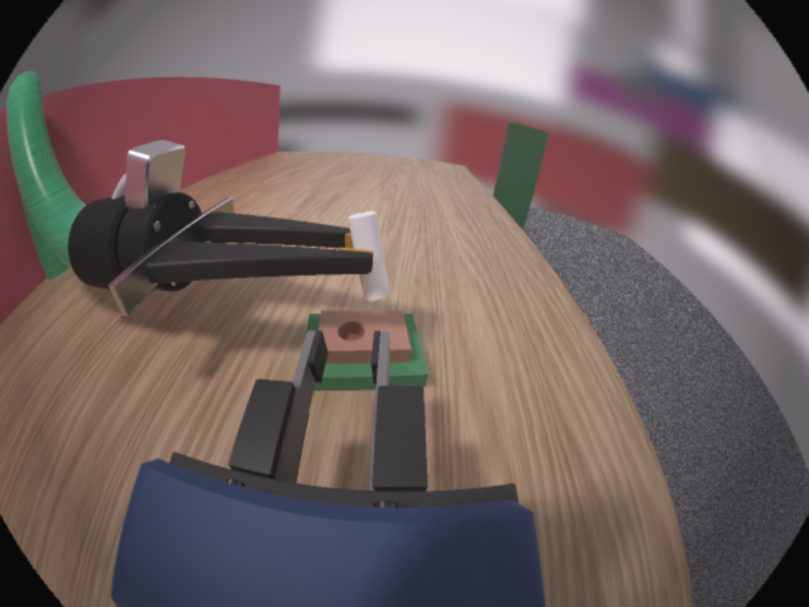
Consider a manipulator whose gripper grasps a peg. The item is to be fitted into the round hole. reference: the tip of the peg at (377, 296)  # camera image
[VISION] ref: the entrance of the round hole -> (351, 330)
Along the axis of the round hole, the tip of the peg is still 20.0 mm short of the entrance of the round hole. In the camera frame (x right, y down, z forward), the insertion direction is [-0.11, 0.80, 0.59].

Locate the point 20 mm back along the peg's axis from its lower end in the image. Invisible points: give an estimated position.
(370, 261)
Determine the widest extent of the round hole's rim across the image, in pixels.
26
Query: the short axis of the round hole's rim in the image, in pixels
18
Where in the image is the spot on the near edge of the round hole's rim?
(350, 339)
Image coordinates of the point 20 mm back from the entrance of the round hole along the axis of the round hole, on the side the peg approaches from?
(351, 302)
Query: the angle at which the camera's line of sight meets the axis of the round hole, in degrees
47
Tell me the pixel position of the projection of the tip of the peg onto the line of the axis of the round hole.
(351, 302)
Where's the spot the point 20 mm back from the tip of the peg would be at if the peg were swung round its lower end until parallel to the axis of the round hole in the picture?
(379, 264)
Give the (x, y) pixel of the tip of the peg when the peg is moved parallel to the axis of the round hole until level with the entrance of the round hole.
(375, 324)
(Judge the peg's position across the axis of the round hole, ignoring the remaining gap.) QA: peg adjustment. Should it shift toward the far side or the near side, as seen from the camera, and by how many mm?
Near side, 5.6 mm
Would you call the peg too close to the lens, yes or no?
No
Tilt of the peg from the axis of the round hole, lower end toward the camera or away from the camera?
Toward
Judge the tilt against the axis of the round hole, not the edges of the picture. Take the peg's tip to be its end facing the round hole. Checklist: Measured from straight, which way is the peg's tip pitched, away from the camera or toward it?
The tip is pitched 15° toward the camera.
